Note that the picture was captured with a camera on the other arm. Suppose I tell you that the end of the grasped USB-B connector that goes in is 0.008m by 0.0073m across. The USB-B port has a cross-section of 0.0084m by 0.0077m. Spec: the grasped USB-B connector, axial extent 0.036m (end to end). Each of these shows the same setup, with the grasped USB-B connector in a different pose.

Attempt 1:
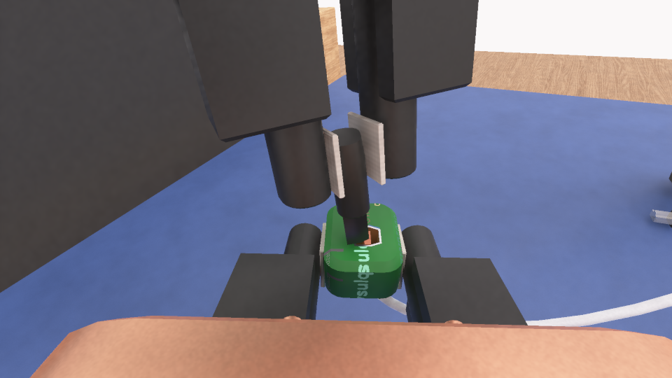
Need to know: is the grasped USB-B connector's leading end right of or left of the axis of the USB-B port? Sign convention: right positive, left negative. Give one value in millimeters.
-3.6

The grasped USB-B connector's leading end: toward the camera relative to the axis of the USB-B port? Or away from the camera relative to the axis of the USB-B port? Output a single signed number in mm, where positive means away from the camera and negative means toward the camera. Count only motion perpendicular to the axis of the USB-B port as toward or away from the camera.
-2.1
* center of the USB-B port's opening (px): (367, 235)
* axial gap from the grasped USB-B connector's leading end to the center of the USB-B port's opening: 2.1 mm

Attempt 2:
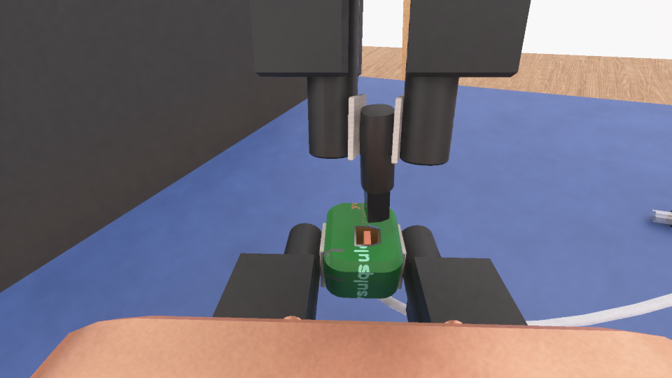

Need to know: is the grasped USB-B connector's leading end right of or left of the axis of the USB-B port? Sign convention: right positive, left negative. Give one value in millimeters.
2.5

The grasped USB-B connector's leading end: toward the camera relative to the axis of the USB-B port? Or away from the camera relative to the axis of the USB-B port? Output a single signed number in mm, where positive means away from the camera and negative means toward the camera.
4.2
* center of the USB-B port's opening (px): (367, 235)
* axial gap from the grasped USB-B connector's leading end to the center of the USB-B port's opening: 5.9 mm

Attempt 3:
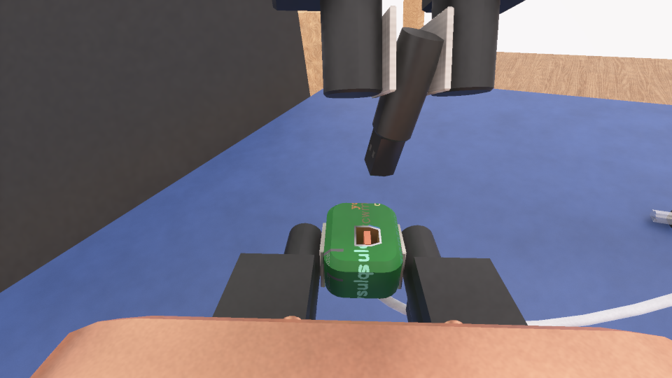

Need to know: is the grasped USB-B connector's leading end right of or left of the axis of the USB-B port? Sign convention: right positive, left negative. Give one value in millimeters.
1.7

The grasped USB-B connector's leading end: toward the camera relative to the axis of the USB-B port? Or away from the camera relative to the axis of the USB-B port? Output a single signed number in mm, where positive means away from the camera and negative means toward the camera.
0.9
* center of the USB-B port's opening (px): (367, 235)
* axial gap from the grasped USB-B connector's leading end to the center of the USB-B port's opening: 26.5 mm

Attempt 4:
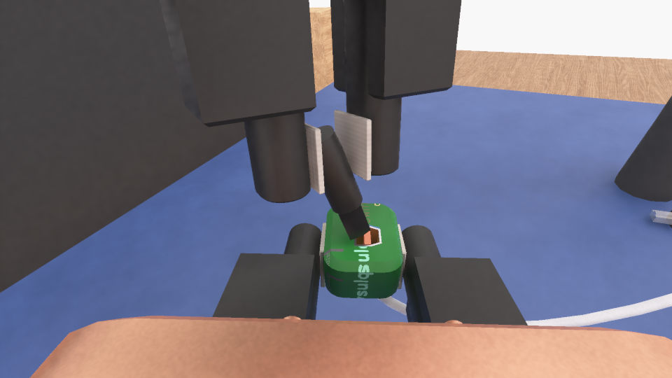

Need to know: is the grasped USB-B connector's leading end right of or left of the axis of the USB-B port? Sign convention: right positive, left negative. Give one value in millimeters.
-3.1

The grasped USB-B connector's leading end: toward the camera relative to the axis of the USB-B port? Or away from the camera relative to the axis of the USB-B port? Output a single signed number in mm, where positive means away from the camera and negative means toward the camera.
-0.4
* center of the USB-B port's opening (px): (367, 235)
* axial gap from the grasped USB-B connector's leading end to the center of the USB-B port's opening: 3.3 mm

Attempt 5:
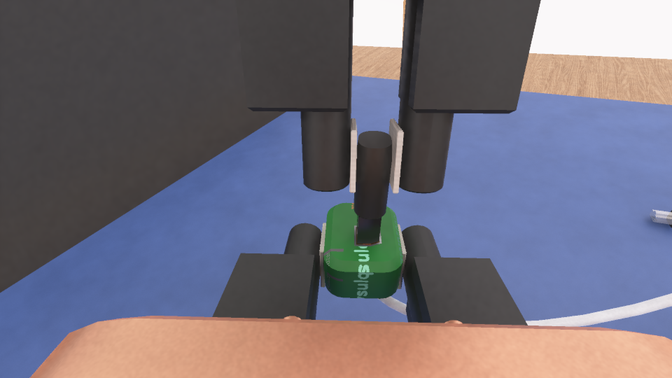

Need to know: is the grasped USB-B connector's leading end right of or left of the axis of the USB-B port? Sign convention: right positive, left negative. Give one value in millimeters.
0.0

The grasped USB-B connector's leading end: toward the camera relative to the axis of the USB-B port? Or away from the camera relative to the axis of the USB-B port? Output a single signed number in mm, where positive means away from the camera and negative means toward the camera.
0.0
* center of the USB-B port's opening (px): (367, 235)
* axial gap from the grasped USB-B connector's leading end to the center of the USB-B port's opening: 0.2 mm

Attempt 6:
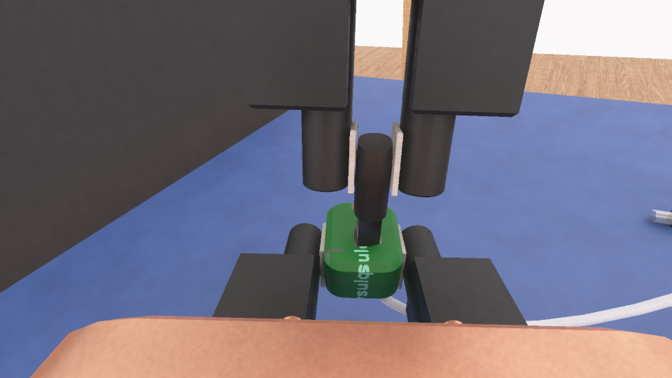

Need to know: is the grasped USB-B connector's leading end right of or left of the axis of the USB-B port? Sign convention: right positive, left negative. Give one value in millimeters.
0.1

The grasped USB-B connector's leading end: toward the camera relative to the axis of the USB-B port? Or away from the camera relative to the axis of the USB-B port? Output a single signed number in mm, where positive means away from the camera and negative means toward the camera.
-1.3
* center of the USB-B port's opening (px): (367, 235)
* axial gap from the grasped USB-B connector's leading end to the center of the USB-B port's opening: 0.1 mm

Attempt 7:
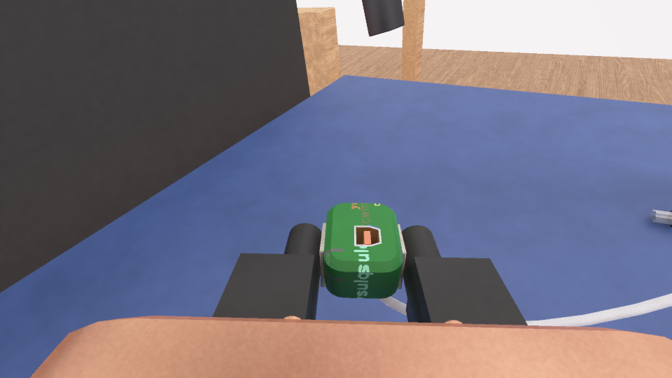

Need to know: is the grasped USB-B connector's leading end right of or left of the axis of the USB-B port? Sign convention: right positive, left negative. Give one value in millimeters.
0.5

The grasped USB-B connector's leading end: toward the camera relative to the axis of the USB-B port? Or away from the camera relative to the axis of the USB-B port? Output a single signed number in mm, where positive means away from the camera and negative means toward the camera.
-3.4
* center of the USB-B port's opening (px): (367, 235)
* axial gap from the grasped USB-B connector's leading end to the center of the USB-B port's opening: 64.0 mm
